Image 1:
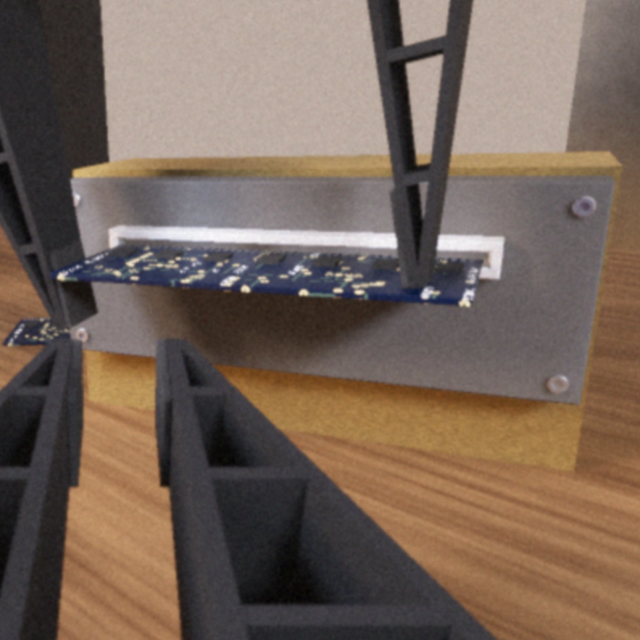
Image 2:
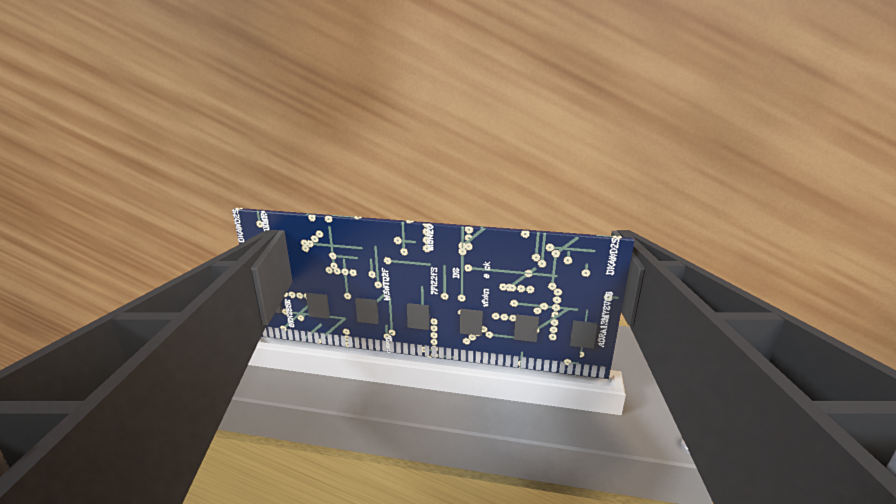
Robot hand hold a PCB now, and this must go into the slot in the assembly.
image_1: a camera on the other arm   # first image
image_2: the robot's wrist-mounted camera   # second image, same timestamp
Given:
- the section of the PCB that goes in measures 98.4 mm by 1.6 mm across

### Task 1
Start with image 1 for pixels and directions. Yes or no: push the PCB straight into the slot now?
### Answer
Yes. It's lined up and straight, so push it straight in.
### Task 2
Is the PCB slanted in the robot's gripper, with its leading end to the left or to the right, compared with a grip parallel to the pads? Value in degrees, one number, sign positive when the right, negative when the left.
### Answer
0
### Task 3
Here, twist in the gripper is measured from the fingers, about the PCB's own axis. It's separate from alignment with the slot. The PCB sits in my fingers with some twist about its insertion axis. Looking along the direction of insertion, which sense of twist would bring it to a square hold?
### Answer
Counterclockwise
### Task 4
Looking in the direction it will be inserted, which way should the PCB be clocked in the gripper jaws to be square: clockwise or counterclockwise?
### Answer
Counterclockwise
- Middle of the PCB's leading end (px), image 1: [282, 253]
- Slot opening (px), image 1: [282, 252]
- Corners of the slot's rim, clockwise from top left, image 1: [118, 239], [486, 252], [484, 268], [119, 251]
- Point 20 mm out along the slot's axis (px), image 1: [260, 267]
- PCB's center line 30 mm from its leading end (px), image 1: [247, 278]
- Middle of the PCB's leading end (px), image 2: [423, 355]
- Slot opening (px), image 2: [423, 356]
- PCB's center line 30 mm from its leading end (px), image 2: [420, 258]
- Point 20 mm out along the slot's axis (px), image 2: [421, 294]
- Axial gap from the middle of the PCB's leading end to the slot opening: 0 mm
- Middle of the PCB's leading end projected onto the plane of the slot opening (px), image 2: [423, 356]
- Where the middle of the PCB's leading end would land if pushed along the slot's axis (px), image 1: [282, 253]
